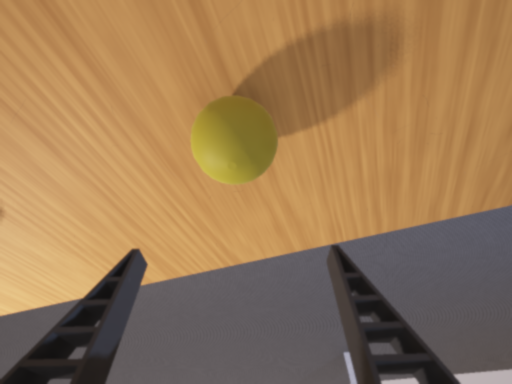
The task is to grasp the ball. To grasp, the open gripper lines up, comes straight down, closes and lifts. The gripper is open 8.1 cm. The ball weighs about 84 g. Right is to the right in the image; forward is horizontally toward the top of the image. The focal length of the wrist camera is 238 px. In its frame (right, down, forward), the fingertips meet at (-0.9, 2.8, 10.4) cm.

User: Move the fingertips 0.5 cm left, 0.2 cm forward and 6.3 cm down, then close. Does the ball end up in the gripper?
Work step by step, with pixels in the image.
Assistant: Open fingertips: (170, 169) and (298, 167)
Their height above the table: 7.0 cm
Way in: clear.
Between the pads: nothing. They close 0.5 cm short of it.
Answer: No.

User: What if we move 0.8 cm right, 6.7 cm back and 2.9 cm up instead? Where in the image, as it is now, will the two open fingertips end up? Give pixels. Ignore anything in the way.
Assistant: (179, 378) and (332, 376)

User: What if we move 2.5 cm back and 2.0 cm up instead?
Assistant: (145, 327) and (328, 324)

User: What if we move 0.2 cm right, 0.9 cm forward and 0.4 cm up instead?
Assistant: (139, 253) and (341, 249)

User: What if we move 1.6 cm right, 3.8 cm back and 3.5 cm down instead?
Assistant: (205, 243) and (329, 241)

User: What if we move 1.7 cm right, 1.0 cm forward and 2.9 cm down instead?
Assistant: (192, 197) and (353, 194)

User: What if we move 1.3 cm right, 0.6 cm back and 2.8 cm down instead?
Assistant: (187, 218) and (337, 216)

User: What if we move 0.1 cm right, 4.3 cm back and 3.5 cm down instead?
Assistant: (183, 248) and (304, 246)

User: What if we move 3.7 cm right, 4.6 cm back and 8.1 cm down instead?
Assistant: (240, 204) and (338, 202)
